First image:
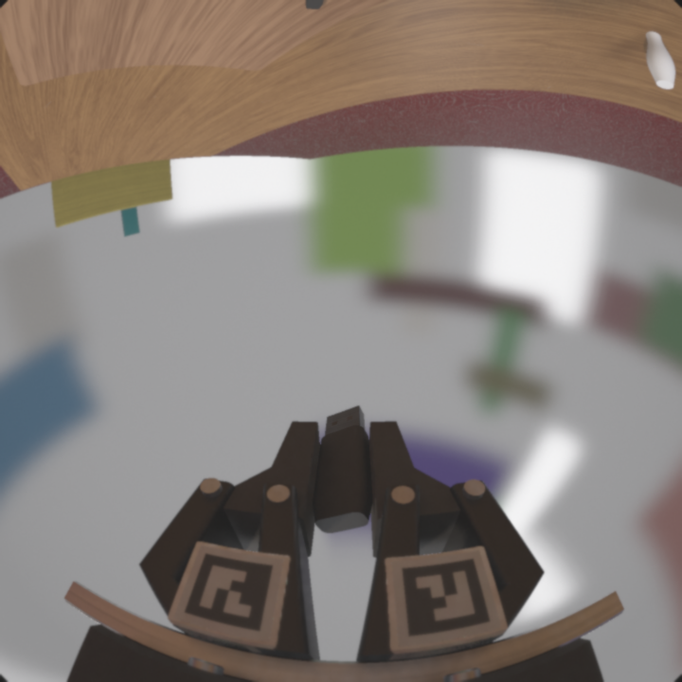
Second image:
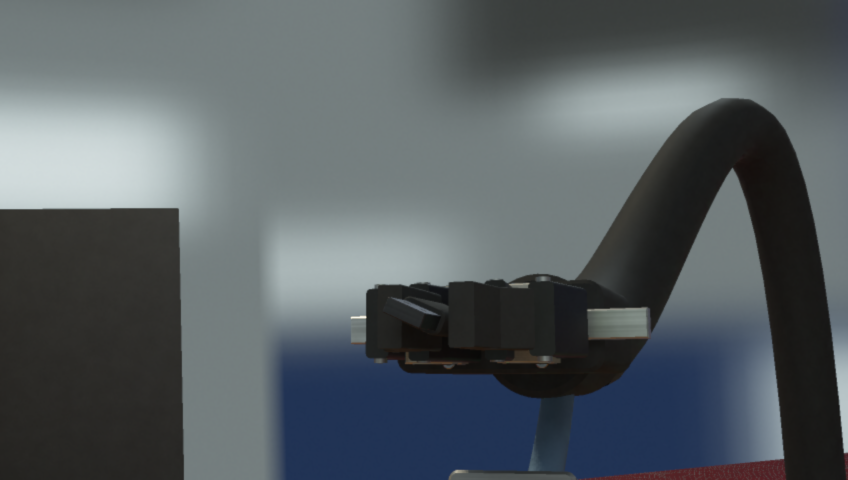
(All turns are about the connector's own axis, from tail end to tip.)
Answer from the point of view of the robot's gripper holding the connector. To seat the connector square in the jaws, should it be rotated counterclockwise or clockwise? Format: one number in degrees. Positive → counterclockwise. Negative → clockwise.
-23.9
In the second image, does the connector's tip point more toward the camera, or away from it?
toward
